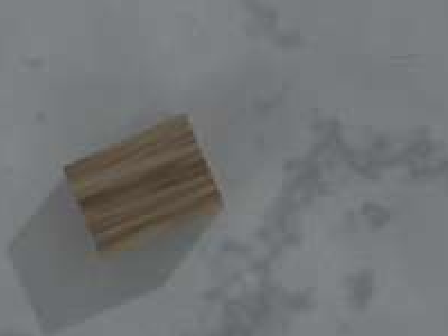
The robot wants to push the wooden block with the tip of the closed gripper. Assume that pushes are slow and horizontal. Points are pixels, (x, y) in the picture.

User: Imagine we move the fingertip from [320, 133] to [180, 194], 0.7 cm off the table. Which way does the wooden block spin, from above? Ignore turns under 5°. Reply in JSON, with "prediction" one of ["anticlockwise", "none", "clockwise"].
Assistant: {"prediction": "clockwise"}
